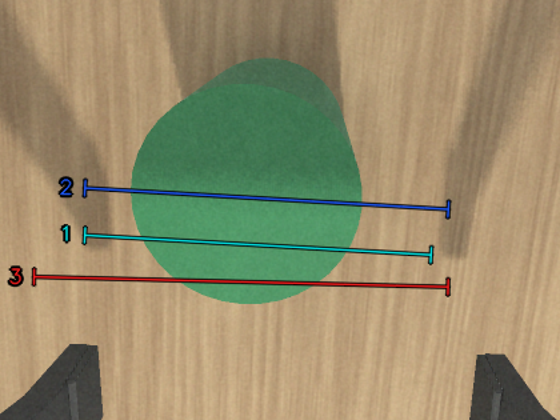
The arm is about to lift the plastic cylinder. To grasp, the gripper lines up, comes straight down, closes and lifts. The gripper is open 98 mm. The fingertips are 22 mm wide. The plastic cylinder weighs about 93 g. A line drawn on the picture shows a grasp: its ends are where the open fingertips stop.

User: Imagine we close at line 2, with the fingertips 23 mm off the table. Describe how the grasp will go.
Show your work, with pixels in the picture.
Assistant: Open fingertips: (85, 188) and (448, 209)
Way in: clear.
The fingers overlap it by 38 mm from their tips.
Width at the pads: 46 mm
Once gripped, the pads press on it about 5° from head-on.
Weight: about 93 g
Center of mass: (259, 161), 14 mm horizontally from the middle of where it's gripped
The pads can hold that.
Answer: It's held firmly, and lifts cleanly.
